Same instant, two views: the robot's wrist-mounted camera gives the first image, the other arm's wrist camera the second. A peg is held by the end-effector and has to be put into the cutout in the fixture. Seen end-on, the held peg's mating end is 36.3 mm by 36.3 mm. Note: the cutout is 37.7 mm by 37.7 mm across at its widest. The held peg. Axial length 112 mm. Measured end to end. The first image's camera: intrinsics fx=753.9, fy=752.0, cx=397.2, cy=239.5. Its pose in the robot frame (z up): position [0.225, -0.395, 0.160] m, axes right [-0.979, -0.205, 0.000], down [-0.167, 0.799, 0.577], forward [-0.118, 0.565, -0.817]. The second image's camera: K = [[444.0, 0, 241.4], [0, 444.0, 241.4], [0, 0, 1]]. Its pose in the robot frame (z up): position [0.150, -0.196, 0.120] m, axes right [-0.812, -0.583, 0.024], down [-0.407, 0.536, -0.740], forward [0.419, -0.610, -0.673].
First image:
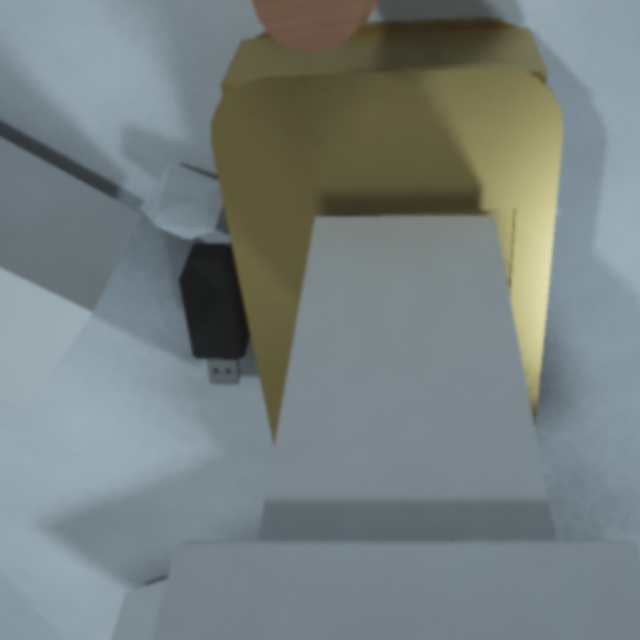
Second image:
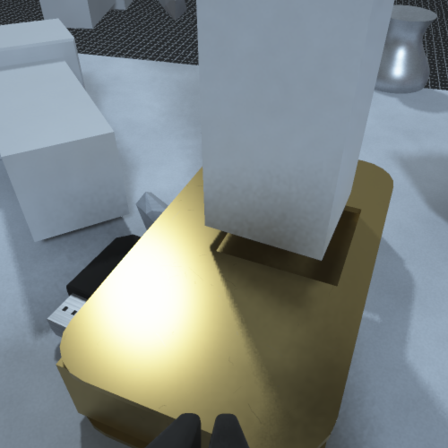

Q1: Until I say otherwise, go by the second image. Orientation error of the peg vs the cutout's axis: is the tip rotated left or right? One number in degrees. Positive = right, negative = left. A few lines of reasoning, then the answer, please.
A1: Tip at [281, 208]
50 mm back along its center line: [299, 44]
If it were straight, that would be at [299, 45]
The difference has a component of 0.2 px left
At about 4.12 px/mm, that's 0.2 / 4.12 = 0.0 mm
Its tail end leans asin(0.0 / 50) = 0° that way
Final answer: 0
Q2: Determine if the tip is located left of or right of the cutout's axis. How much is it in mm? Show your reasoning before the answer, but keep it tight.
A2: Tip at [281, 208], cutout at [291, 228]
Gap along the axis ≈ 4.7 mm
Pushed straight in, it lands at [280, 219]
Its miss has a component of 12.2 px left
Scale that way ≈ 3.12 px/mm
Offset = 12.2 / 3.12 = 3.9 mm
Final answer: left, 3.9 mm
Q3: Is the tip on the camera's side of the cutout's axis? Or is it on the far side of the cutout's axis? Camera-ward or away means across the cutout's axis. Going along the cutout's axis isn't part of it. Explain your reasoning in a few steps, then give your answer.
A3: The second image: tip at [281, 208], cutout at [291, 228]
The first image: tip at [405, 286], cutout at [426, 282]
Let g be the gap along the axis, d the offset away from the second image's camera, and s the offset to the right in the second image
s ≈ -3.9 mm
In the second image it looks 6.0 mm out along the axis: 0.77 g + 0.64 d + 0.01 s = 6.0
In the first image it looks 0.7 mm out along the axis: 0.62 g - 0.77 d - 0.16 s = 0.7
Solving: g = 4.7 mm, d = 3.7 mm
Final answer: far side
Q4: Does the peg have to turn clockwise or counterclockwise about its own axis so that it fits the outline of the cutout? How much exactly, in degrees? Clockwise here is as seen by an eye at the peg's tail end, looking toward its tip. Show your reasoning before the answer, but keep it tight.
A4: Across its tip, its midline runs from [229, 194] to [337, 223]
Matched to the cutout, that would run from [229, 195] to [337, 222]
So it's rolled about 2° clockwise
Final answer: counterclockwise, 2°
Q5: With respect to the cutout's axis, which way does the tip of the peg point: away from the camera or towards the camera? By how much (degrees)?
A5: towards, 1°
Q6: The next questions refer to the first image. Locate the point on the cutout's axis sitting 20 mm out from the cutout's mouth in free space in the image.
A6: [429, 344]
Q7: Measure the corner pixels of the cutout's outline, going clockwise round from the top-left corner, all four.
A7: [334, 214], [515, 208], [507, 342], [348, 347]
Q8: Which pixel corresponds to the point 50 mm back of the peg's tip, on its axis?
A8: [406, 477]
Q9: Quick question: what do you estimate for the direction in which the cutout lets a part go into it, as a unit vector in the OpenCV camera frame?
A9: [0.00, -0.58, 0.82]
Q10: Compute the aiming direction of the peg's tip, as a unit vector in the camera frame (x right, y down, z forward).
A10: [0.01, -0.56, 0.83]
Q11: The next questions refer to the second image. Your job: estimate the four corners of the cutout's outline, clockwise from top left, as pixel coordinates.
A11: [256, 183], [361, 209], [337, 286], [213, 250]
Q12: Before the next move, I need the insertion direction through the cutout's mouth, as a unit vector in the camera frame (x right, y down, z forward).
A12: [-0.02, 0.74, 0.67]
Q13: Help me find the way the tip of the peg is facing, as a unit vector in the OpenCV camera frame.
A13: [-0.03, 0.75, 0.66]
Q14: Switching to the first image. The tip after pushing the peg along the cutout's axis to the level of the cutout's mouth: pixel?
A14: [405, 273]
